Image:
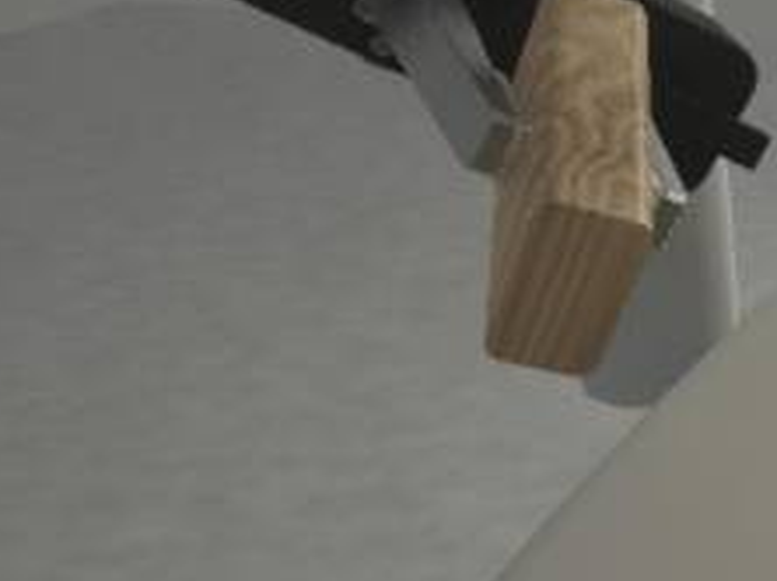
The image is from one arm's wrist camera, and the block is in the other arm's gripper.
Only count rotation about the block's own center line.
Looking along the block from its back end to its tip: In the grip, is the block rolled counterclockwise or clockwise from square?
clockwise
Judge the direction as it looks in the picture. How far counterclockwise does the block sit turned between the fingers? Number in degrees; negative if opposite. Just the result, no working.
12
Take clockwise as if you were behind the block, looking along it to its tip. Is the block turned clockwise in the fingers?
yes
